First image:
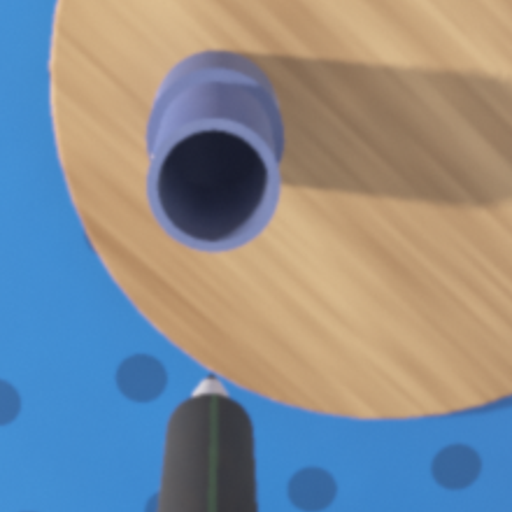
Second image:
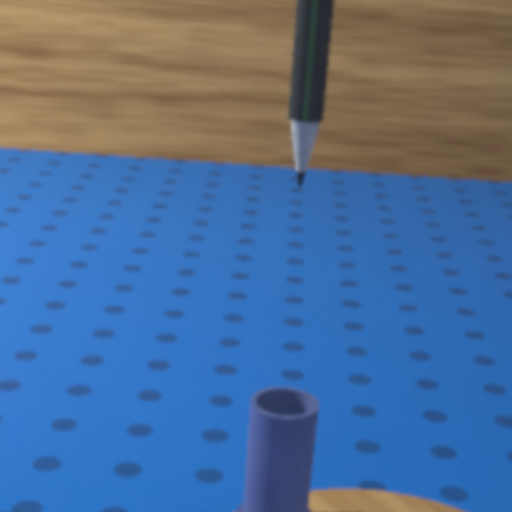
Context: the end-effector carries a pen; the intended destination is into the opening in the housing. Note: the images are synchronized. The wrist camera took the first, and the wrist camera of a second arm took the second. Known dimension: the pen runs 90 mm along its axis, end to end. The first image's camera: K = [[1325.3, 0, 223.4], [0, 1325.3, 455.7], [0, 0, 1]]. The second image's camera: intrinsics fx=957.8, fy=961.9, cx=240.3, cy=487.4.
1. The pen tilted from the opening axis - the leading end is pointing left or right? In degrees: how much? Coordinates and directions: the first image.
0.0°

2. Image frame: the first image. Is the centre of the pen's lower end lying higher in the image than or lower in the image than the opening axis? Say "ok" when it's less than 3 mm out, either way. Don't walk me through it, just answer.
lower

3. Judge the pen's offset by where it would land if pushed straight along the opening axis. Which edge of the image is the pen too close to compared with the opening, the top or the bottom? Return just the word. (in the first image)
bottom
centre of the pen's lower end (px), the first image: (211, 377)
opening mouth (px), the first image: (213, 186)
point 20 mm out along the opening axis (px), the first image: (212, 221)
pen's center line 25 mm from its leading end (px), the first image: (208, 485)
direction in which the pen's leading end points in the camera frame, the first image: [0.00, -0.39, 0.92]
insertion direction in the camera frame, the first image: [0.00, -0.39, 0.92]
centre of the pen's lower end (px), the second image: (299, 186)
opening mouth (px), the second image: (284, 402)
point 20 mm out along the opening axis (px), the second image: (290, 330)
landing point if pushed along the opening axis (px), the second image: (280, 413)
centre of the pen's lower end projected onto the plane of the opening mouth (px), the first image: (215, 234)
